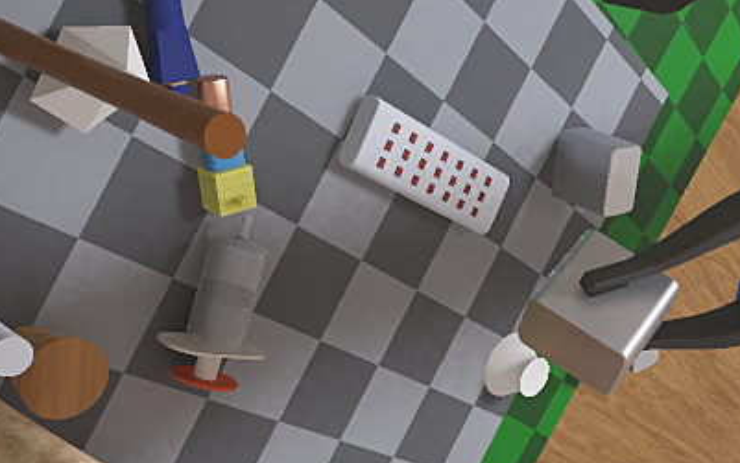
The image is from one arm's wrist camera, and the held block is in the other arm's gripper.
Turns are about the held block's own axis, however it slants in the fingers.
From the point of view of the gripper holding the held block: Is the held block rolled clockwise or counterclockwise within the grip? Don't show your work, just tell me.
Counterclockwise
